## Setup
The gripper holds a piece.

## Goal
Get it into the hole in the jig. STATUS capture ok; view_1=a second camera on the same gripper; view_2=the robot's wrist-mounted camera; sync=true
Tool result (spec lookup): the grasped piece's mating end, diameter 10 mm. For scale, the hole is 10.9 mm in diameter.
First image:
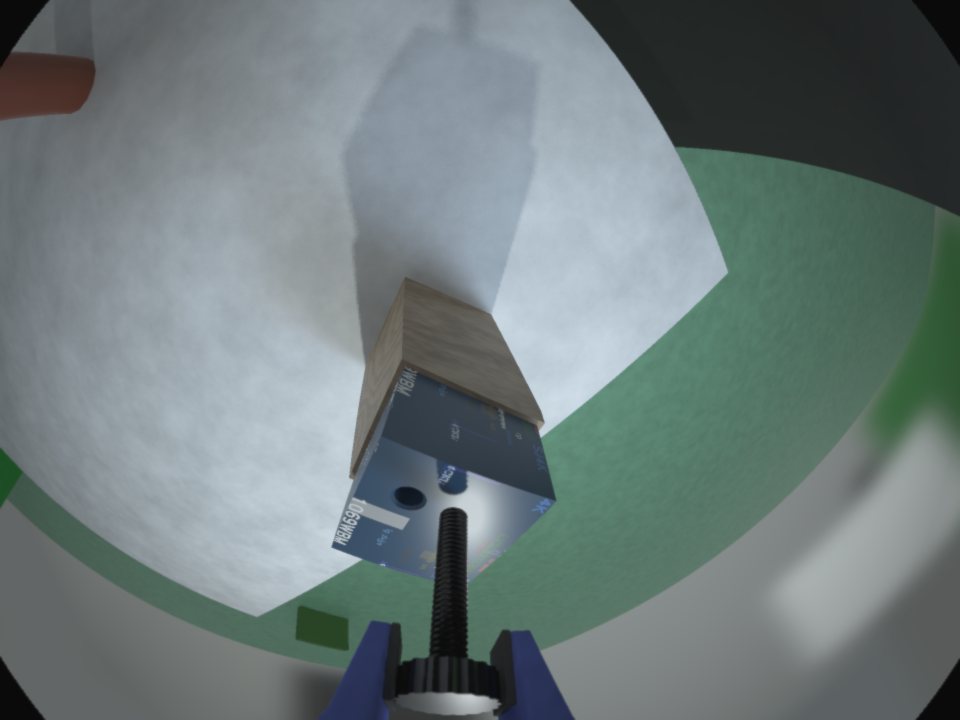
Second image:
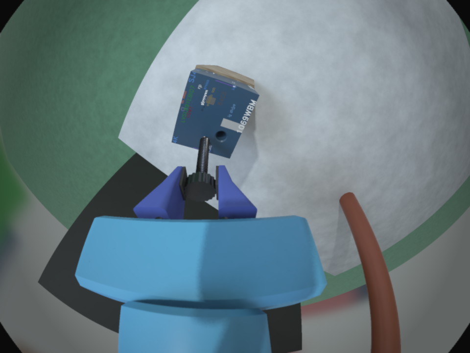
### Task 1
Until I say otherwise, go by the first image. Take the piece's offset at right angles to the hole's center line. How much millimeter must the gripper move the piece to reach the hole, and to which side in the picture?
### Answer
16.6 mm to the left
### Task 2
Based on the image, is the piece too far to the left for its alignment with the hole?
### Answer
No
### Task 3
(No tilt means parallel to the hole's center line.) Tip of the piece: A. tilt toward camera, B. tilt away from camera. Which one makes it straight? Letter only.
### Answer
A
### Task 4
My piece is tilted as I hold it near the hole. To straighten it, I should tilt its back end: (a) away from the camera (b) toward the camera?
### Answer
a
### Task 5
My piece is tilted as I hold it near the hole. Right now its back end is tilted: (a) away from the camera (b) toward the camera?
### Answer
b
